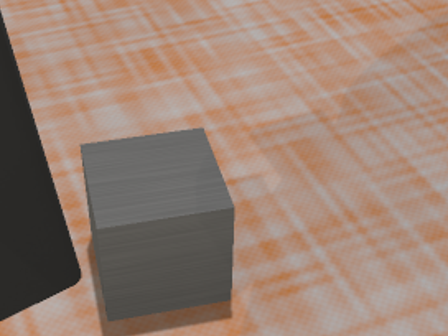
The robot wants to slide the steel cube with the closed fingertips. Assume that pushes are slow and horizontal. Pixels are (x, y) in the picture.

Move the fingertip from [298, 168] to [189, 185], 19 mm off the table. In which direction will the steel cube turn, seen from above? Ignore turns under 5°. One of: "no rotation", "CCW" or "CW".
CCW
